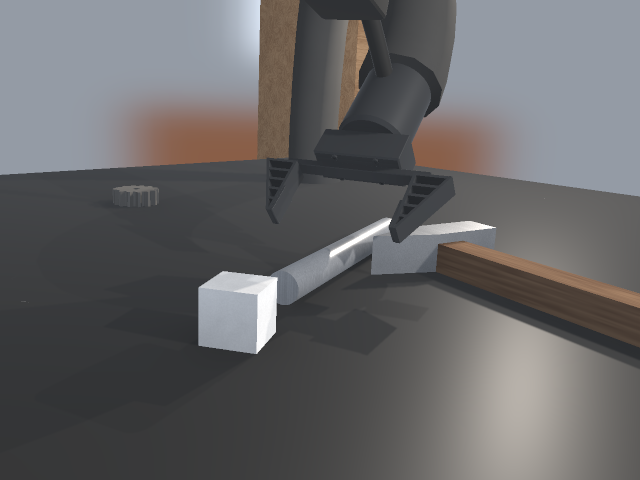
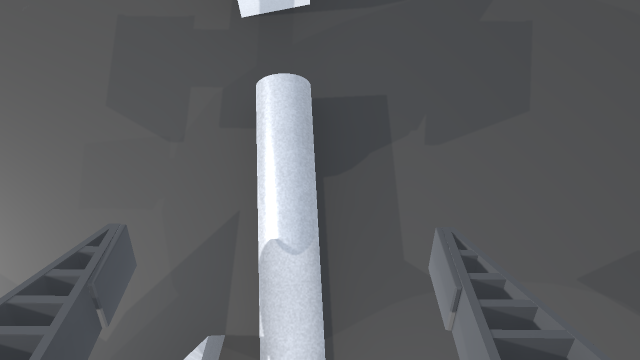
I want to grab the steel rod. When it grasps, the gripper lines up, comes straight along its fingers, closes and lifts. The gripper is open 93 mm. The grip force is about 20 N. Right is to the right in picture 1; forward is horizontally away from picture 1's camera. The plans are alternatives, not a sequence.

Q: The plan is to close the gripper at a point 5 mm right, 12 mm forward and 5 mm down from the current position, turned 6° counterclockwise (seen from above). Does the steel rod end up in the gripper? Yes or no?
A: No

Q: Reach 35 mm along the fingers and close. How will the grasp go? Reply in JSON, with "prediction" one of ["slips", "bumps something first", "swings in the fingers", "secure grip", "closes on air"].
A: {"prediction": "swings in the fingers"}
